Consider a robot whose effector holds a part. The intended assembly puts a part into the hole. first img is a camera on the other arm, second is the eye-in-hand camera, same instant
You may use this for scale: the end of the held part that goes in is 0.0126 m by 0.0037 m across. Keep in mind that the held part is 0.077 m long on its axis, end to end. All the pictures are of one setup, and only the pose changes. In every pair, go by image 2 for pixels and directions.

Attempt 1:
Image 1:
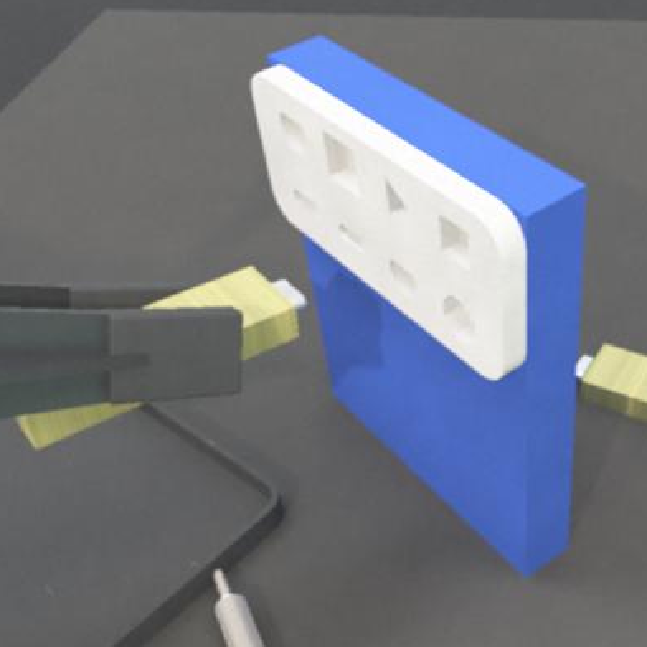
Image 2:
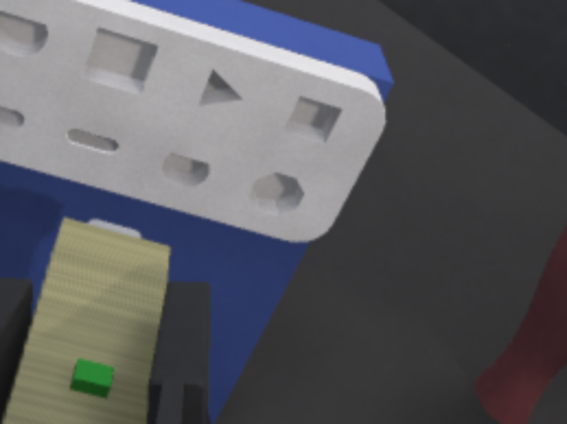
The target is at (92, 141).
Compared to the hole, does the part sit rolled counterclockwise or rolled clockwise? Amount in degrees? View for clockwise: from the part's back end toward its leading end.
0°
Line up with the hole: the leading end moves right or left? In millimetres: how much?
left, 9.8 mm
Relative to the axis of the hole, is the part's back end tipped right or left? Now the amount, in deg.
0°
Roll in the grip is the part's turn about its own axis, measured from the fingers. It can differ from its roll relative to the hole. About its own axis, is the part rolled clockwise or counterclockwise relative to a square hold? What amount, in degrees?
clockwise, 19°
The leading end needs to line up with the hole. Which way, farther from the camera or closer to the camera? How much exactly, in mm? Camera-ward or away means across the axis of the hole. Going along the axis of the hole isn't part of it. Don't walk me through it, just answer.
closer, 1.2 mm
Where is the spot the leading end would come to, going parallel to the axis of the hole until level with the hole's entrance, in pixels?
(129, 153)

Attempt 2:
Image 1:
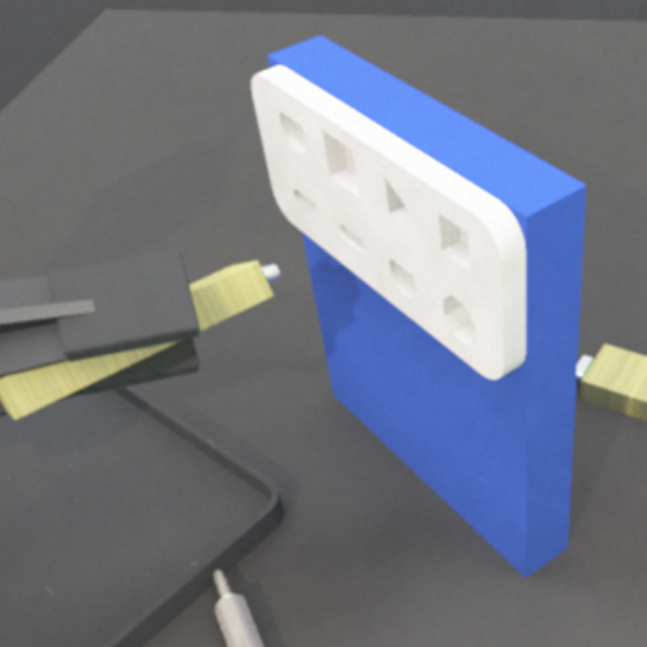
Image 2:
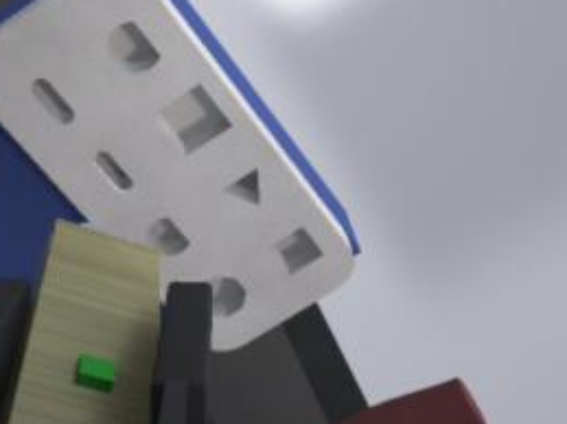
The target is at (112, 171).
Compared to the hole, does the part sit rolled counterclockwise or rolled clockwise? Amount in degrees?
counterclockwise, 33°
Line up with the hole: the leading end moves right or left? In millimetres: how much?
right, 0.3 mm
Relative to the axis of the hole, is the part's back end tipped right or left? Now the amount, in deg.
0°
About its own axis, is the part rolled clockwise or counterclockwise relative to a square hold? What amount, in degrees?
clockwise, 22°
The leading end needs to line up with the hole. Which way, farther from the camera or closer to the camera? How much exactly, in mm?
farther, 1.6 mm
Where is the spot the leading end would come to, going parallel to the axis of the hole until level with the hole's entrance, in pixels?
(112, 166)

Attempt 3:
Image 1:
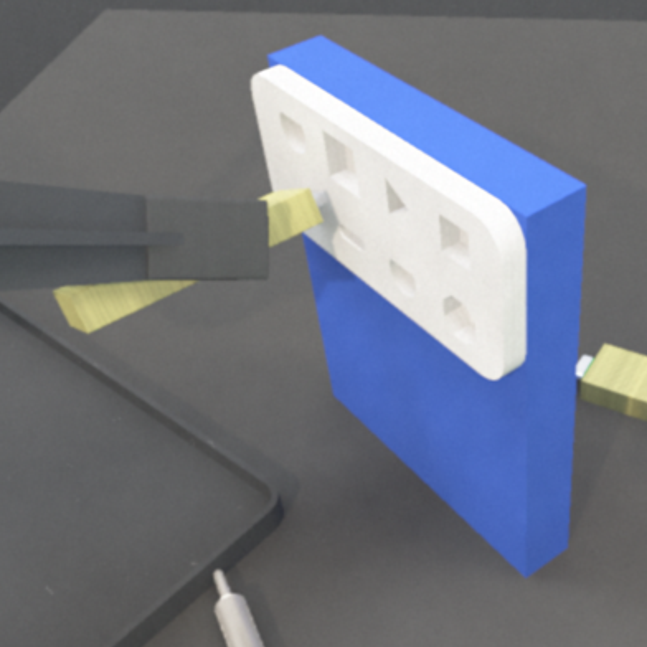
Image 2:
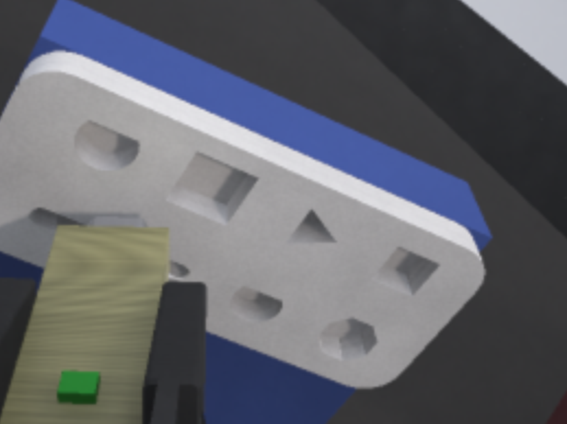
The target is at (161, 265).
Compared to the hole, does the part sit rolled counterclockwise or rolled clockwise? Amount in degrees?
counterclockwise, 27°
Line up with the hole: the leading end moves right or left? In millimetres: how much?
right, 10.8 mm
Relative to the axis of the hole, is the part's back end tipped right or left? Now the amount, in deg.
0°
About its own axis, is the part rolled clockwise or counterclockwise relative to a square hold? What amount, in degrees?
0°
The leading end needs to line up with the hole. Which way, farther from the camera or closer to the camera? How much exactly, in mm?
farther, 12.0 mm
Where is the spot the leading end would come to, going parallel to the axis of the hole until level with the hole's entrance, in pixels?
(119, 218)
